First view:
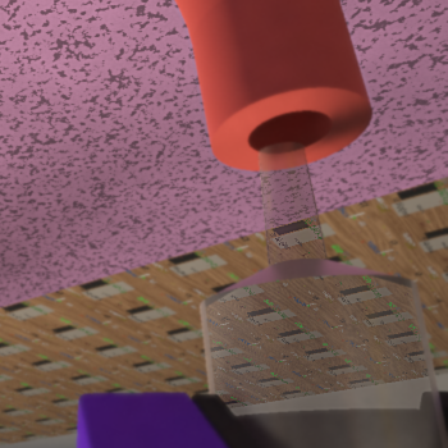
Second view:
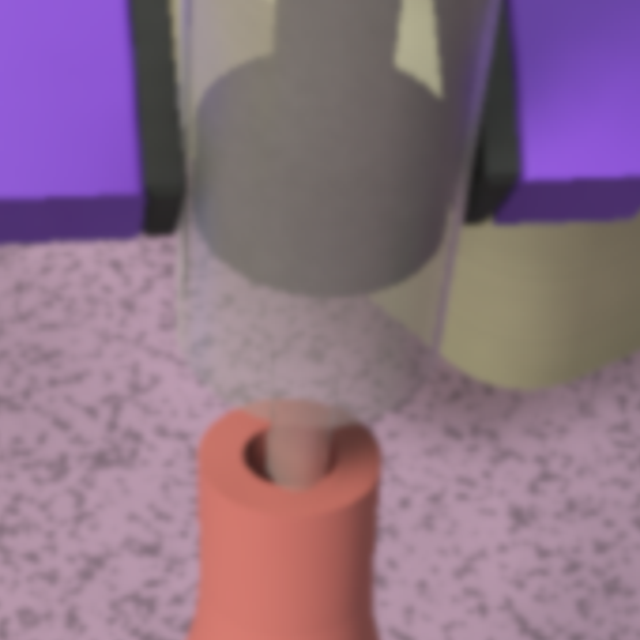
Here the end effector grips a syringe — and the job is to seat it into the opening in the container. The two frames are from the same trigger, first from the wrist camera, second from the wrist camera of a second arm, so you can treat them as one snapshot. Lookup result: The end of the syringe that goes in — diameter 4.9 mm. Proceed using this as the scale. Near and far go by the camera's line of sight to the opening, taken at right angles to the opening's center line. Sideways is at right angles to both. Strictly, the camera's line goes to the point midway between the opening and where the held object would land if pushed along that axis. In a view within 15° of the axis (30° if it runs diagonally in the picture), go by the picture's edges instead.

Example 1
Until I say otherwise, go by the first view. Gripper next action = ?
Swing the syringe's back end 3.8° right and 8.1° to the near side, pivoting on its leading end. Shift the syringe 1.0 mm right and 2.1 mm to the near side. Then guide it straight in.
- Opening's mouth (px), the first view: [289, 132]
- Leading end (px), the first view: [280, 150]
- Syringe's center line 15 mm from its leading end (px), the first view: [304, 308]
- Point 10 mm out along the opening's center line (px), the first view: [312, 231]
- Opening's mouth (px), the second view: [290, 455]
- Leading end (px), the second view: [297, 471]
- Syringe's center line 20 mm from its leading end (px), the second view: [315, 262]
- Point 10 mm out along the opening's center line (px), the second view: [294, 343]
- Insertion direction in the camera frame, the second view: [-0.06, 0.72, 0.69]
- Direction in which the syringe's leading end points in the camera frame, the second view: [-0.09, 0.61, 0.79]
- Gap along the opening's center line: 0.4 mm
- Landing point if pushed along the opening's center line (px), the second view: [296, 475]
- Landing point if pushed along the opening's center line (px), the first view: [280, 146]
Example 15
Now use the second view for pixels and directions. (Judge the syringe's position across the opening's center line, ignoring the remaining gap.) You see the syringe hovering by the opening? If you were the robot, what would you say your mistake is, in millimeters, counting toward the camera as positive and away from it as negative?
+2.3 mm
